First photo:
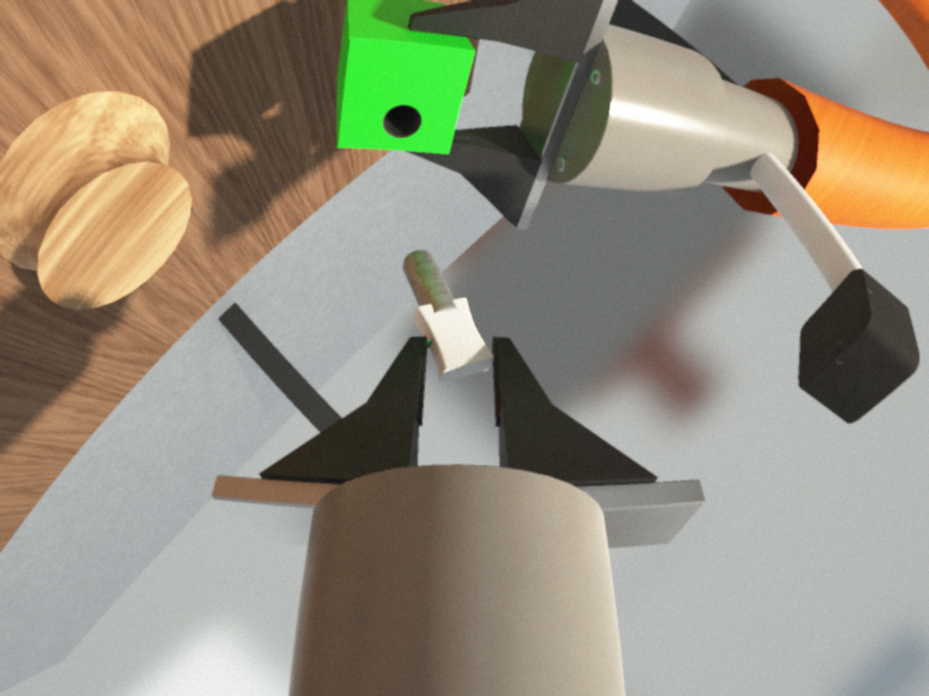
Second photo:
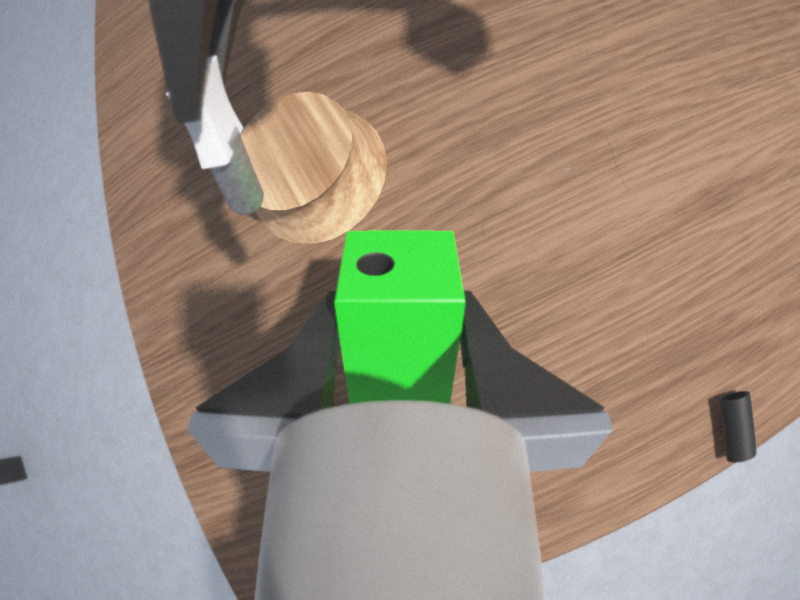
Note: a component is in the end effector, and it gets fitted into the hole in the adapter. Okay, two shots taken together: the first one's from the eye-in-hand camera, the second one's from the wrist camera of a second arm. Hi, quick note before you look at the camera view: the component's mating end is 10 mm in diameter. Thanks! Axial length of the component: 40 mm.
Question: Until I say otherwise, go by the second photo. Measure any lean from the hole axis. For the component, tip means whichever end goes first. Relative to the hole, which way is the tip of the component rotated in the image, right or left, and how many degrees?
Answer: Right, 8 degrees
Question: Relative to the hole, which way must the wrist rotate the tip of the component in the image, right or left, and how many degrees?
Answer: Left, 8 degrees
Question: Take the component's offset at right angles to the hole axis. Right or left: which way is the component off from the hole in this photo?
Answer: It's off to the left.
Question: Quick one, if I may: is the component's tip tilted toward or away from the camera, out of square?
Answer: Away
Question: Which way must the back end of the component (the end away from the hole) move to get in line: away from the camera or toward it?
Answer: Away from the camera
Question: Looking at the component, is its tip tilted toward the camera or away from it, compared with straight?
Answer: away
